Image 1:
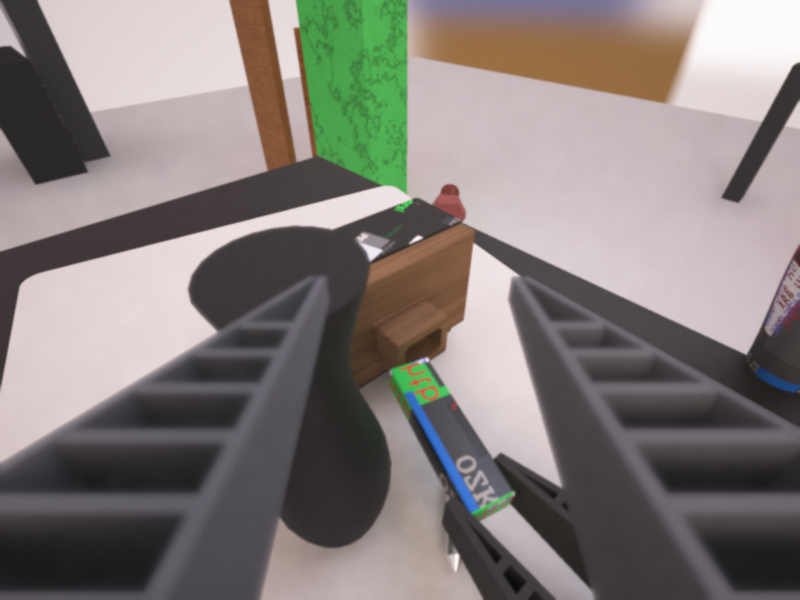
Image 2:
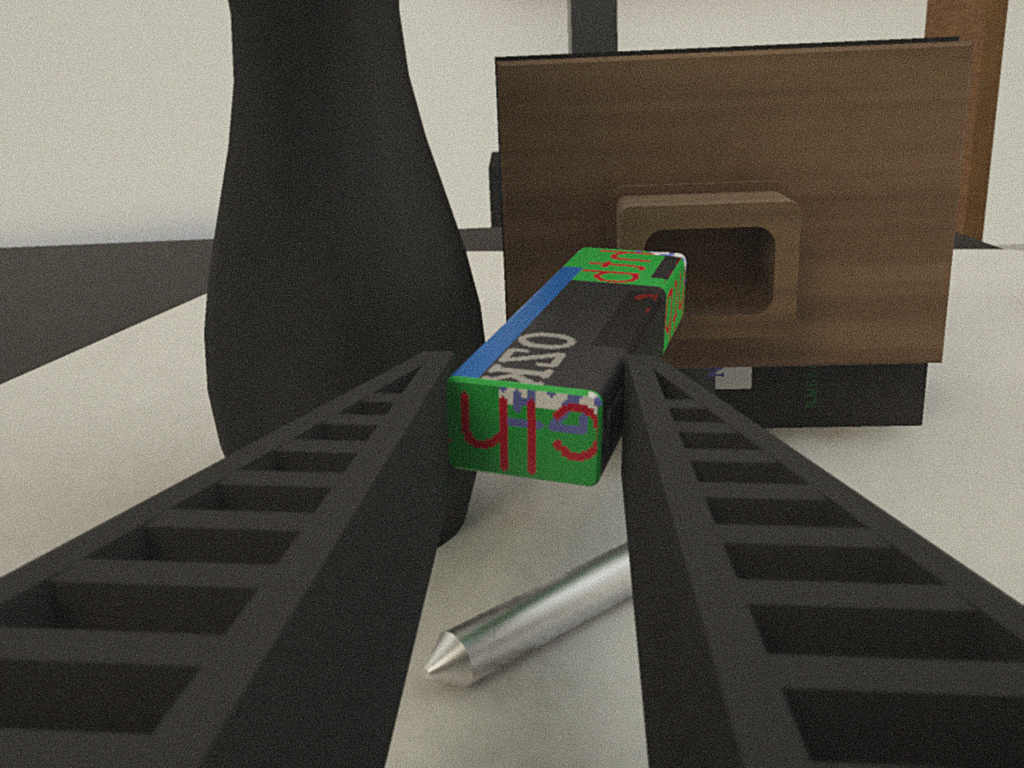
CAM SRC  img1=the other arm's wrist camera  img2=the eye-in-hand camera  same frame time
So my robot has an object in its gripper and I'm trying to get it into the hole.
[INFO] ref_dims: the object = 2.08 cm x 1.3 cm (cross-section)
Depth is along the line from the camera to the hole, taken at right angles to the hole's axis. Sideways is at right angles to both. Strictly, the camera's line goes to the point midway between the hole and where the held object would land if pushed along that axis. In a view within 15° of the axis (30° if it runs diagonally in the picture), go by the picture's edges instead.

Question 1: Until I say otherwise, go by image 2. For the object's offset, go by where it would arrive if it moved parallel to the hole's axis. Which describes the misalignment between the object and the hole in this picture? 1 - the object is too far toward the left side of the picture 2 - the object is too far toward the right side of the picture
1
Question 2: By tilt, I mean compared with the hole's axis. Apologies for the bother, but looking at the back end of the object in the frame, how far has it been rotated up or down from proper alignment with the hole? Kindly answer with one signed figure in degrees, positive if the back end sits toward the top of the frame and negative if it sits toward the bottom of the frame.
-4°
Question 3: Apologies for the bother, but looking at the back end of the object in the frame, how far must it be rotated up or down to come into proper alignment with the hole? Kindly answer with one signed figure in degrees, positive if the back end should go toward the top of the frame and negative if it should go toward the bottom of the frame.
+4°
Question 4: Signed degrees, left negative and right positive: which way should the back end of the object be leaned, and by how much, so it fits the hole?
+14°
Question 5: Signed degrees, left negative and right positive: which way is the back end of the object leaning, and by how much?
-14°
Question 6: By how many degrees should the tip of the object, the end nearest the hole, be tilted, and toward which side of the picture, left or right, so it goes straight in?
14° to the left
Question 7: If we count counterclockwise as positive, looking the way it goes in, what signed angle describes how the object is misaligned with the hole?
-2°
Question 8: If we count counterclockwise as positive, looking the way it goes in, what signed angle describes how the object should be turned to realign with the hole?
2°
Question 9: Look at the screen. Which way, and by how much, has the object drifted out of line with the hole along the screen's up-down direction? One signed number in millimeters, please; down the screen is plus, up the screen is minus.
+1 mm
